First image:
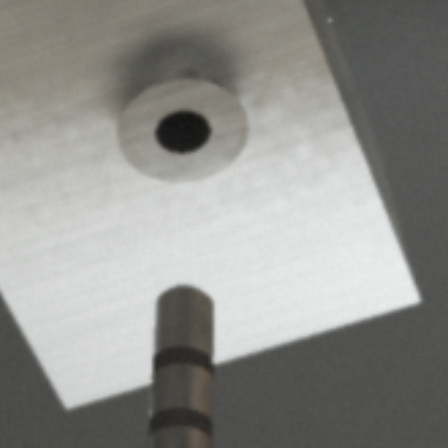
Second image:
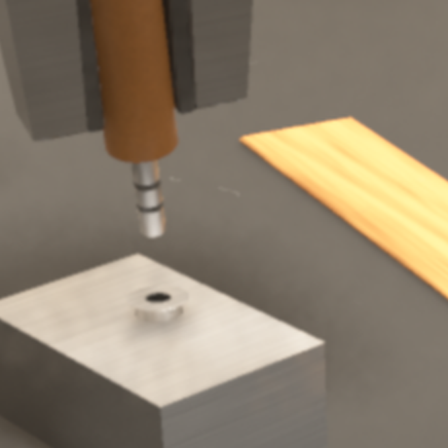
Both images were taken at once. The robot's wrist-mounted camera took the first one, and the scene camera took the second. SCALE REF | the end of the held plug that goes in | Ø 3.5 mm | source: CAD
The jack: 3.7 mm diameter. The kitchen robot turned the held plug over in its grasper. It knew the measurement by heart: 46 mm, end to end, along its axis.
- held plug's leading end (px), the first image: [185, 295]
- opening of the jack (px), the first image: [183, 131]
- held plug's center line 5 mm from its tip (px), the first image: [182, 377]
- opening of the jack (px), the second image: [158, 298]
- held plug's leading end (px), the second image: [153, 232]
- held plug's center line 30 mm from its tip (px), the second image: [127, 34]
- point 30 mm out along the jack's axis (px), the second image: [142, 91]
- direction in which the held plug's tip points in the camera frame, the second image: [0.03, 0.77, 0.64]
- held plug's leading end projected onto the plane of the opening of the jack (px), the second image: [159, 305]
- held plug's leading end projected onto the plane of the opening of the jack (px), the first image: [173, 162]
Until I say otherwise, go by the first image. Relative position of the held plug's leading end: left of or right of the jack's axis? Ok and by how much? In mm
left, 0.9 mm
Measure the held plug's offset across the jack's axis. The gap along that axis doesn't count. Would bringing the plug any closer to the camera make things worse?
No
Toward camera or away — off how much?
2.5 mm away from the camera.
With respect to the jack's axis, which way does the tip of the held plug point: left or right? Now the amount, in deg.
right, 7°
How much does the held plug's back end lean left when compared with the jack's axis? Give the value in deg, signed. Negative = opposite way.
7
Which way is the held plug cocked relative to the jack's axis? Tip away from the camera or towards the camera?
towards
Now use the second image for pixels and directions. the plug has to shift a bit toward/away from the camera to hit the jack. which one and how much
away, 2.7 mm
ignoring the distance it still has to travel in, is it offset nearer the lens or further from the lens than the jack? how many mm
nearer the lens, 2.7 mm
